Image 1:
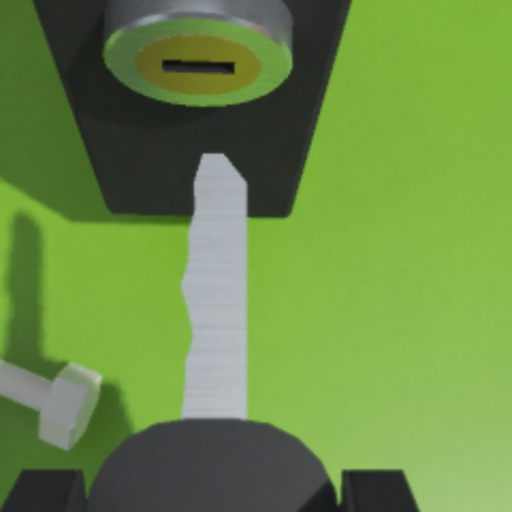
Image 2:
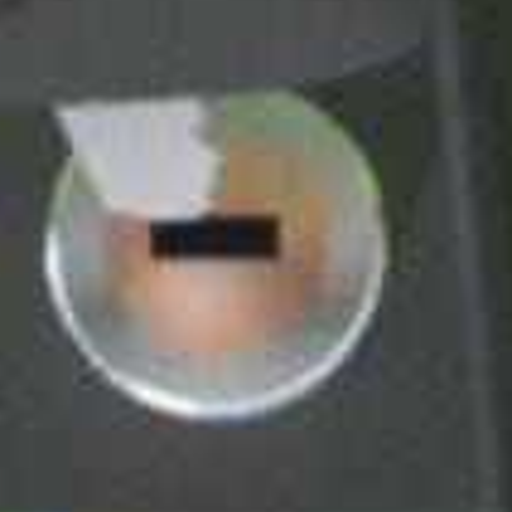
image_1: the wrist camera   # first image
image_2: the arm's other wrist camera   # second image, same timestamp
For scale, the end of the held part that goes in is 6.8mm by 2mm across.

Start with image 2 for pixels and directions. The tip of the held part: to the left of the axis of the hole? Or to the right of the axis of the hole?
left
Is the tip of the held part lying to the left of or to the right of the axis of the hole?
left
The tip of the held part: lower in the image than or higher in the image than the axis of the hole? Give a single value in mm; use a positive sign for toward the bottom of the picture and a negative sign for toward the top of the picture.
-0.5
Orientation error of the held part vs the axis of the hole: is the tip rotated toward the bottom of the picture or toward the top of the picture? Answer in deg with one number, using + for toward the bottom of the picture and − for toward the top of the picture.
1
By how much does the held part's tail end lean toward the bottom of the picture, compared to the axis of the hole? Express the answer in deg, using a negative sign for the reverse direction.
-1
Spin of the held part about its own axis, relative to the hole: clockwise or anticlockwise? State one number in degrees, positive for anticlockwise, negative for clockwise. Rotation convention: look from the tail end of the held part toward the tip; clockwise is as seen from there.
3
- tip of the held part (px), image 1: [213, 157]
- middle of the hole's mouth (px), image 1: [198, 66]
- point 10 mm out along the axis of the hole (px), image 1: [197, 163]
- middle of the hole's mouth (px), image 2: [215, 237]
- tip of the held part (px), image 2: [176, 198]
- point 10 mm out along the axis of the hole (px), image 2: [206, 204]
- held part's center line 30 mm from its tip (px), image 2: [121, 48]
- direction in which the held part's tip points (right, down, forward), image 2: [0.06, 0.35, 0.93]
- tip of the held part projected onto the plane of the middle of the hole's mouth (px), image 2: [186, 229]
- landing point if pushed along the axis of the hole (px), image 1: [214, 69]
